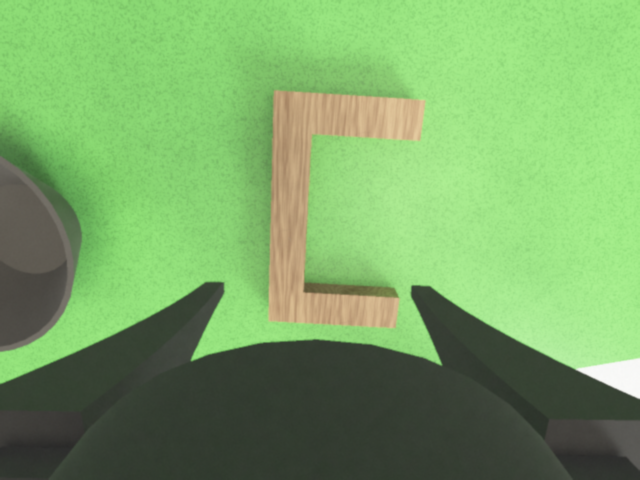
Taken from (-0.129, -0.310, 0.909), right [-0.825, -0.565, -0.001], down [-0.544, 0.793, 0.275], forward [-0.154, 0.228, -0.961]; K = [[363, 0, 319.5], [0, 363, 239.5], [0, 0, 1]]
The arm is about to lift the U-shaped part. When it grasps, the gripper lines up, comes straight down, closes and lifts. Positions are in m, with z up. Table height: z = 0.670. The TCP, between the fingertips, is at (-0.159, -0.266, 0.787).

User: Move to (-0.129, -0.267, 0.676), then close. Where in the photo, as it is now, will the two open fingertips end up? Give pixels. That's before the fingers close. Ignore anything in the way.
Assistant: (229, 191) and (334, 193)

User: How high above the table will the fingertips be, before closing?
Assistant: 0.006 m

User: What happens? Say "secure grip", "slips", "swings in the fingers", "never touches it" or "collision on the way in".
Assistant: secure grip
